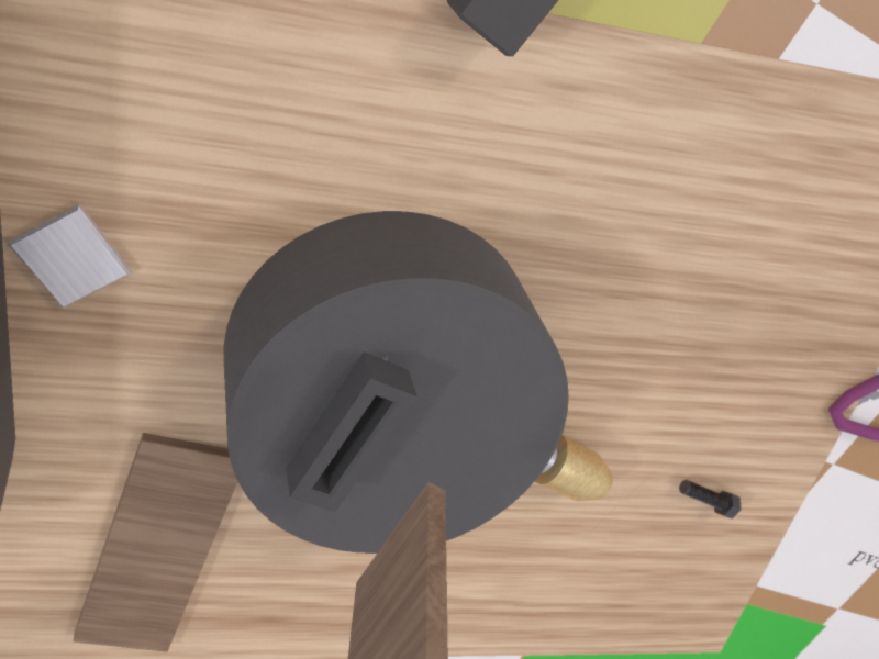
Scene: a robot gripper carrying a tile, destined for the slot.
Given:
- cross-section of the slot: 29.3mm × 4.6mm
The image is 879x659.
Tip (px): [399, 537]
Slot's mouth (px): [352, 448]
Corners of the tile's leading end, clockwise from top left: [428, 481], [445, 489], [372, 589], [356, 581]
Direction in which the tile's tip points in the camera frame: [0.00, -0.42, 0.91]
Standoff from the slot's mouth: 31.0 mm
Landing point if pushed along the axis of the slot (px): [375, 439]
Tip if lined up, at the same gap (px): [373, 546]
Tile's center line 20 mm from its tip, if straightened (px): [419, 614]
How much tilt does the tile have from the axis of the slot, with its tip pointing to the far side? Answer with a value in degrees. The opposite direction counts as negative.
10
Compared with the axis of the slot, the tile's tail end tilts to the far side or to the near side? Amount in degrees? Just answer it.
Near side, 10°
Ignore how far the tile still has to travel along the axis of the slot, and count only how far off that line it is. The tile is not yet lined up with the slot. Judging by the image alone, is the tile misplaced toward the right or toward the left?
Toward the right
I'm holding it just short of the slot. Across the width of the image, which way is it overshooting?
To the right.
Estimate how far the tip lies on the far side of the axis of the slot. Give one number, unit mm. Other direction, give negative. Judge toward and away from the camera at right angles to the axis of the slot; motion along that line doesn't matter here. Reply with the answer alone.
-0.9
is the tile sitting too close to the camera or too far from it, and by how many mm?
too close to the camera, 0.9 mm
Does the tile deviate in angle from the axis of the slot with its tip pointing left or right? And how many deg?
Right, 11°
